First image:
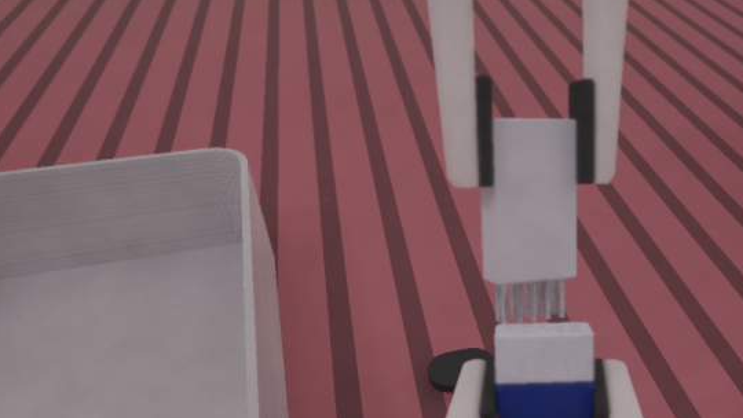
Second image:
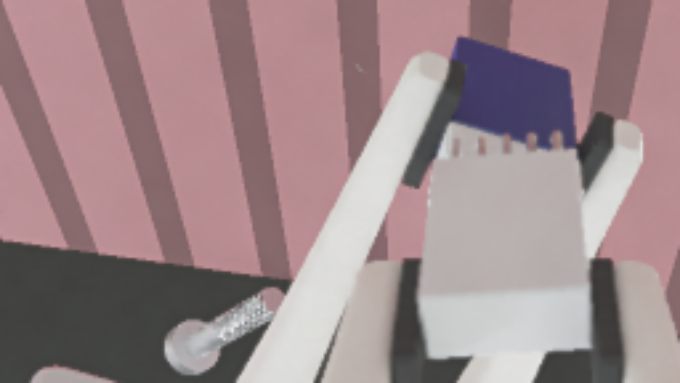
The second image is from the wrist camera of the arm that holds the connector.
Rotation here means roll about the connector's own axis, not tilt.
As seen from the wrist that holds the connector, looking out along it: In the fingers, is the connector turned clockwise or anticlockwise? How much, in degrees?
5° anticlockwise

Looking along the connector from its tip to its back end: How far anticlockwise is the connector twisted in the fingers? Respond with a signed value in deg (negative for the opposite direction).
-5
